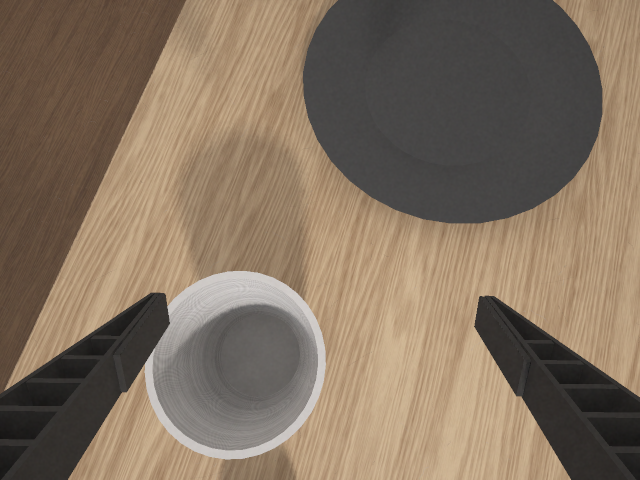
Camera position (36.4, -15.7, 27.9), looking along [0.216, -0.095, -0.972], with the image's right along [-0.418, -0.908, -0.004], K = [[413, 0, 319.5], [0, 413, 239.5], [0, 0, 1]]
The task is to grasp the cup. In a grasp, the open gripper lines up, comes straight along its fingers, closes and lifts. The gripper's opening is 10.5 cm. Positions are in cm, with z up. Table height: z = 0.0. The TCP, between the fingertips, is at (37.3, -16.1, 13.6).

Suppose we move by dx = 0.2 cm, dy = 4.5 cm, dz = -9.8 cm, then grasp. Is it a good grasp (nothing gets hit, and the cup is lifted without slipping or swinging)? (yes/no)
yes

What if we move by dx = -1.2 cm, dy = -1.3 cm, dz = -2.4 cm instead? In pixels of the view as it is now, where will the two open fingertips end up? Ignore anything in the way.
(230, 326) and (497, 328)

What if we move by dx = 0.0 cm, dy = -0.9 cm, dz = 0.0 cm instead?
(193, 297) and (499, 299)
